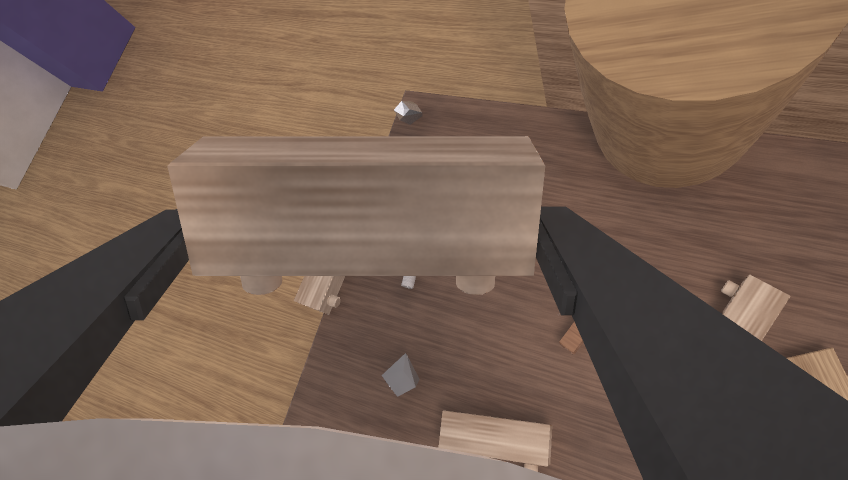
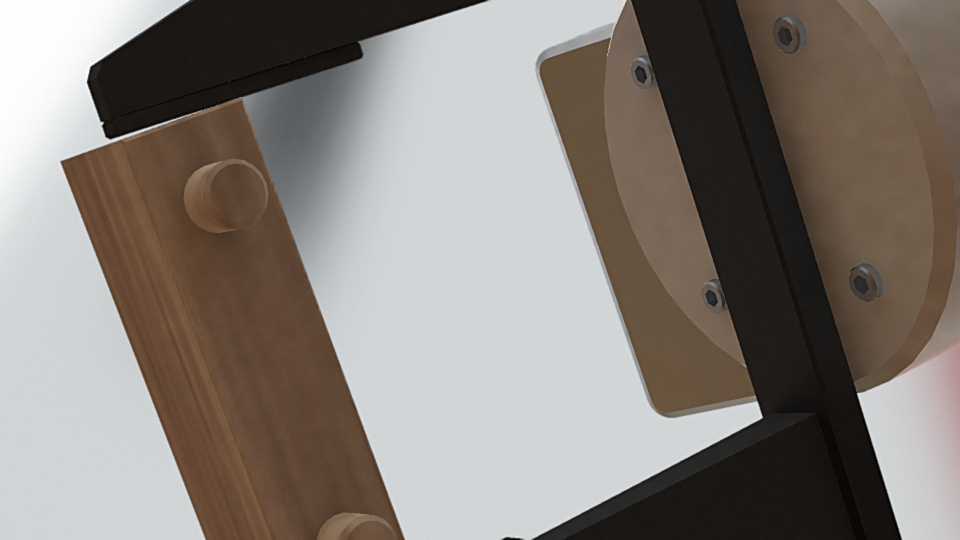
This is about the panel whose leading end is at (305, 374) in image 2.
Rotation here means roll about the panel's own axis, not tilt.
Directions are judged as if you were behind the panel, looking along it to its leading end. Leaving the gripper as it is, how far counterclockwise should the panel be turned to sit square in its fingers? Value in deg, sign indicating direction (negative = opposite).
+1.7
